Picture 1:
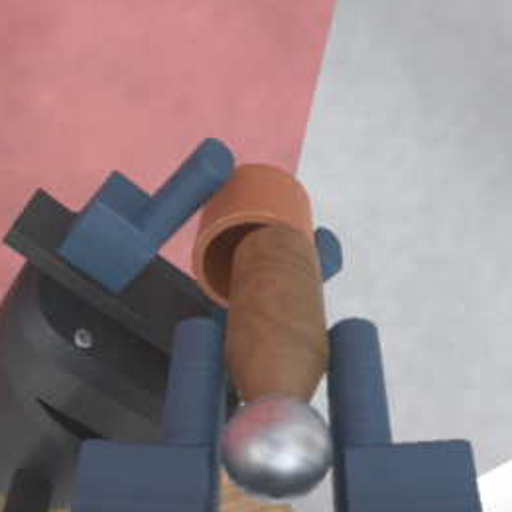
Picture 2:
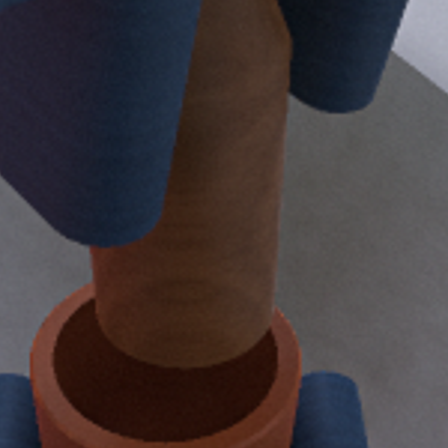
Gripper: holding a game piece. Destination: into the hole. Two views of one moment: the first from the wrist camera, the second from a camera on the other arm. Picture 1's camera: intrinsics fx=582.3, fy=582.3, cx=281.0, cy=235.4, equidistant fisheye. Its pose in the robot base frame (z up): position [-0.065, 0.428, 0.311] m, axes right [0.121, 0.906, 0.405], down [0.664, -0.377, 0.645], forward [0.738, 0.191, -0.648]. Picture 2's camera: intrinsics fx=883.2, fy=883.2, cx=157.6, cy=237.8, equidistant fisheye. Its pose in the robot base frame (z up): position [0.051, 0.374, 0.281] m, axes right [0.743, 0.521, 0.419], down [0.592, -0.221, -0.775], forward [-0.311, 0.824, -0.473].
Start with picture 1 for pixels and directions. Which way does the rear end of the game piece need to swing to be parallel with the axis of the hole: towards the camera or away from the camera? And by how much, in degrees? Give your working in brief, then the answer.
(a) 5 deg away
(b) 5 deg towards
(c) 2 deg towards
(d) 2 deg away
If it were straight, the game piece would be seen about 35° from end-on
It's seen about 33° from end-on
Its rear end leans 35 - 33 = 2° towards the camera, so its leading end points away from the camera
So: d

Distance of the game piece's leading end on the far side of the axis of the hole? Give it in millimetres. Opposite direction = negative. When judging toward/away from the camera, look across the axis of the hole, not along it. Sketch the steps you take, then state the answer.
Picture 1: leading end at (276, 261), hole at (253, 266)
Picture 2: leading end at (185, 307), hole at (165, 352)
Let g be the gap along the axis, d the offset away from picture 1's camera, and s the offset to the right in picture 1
s ≈ 4.8 mm
In picture 1 it looks -1.4 mm out along the axis: 0.58 g + 0.81 d - 0.03 s = -1.4
In picture 2 it looks 4.7 mm out along the axis: 0.68 g - 0.55 d + 0.48 s = 4.7
Solving: g = 1.4 mm, d = -2.6 mm
So: -2.6
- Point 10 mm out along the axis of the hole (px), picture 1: (252, 295)
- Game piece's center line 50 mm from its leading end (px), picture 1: (276, 450)
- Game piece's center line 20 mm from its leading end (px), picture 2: (182, 140)
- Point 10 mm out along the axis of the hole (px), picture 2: (165, 277)
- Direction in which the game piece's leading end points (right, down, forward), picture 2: [0.03, 0.79, 0.62]
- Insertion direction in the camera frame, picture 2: [0.01, 0.77, 0.63]
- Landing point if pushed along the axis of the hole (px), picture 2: (184, 316)
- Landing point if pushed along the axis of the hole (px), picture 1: (276, 258)
